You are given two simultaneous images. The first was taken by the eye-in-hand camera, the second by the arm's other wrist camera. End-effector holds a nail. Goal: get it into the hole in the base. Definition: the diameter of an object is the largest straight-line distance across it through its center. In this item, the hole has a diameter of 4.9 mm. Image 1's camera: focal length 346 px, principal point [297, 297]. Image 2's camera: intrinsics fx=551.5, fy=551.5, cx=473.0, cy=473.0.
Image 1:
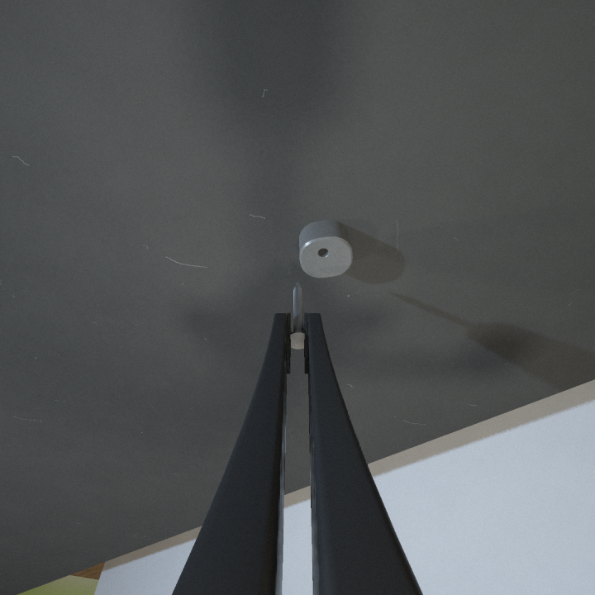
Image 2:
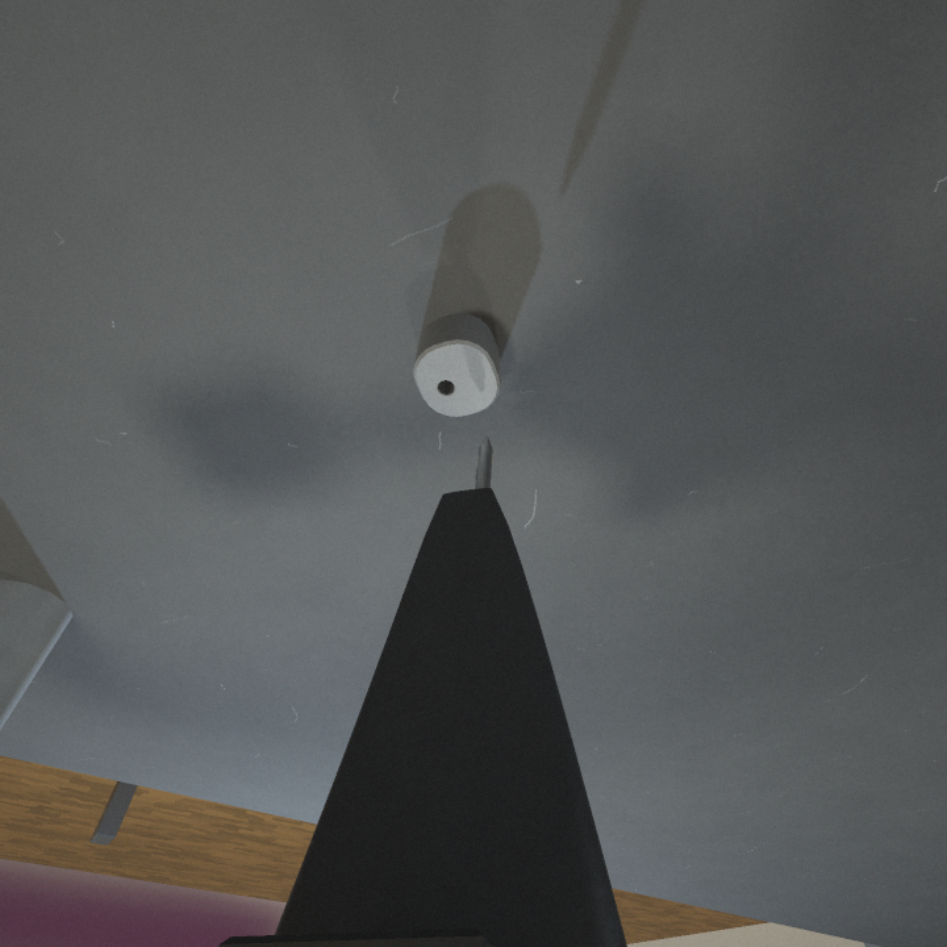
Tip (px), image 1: [297, 282]
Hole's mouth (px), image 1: [323, 253]
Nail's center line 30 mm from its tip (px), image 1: [298, 326]
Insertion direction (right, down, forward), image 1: [0.00, -0.66, 0.75]
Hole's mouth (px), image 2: [446, 388]
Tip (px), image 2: [486, 436]
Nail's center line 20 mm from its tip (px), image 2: [482, 484]
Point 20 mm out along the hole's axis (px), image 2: [441, 430]
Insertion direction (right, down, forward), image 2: [0.02, -0.68, 0.74]
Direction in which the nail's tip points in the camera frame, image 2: [0.07, -0.68, 0.73]
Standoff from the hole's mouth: 0.0097 m
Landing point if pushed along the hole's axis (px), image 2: [487, 416]
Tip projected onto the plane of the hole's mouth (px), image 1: [297, 270]

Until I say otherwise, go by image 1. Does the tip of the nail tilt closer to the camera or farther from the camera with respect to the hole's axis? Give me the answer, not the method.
Farther

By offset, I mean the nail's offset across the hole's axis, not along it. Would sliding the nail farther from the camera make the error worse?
Yes

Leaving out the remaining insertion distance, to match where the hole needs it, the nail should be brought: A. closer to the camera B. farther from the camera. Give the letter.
A

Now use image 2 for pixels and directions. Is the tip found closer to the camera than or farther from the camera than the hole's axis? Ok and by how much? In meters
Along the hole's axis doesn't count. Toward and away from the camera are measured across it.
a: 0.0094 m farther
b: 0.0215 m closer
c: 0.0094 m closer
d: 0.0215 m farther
a

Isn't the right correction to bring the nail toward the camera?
Yes
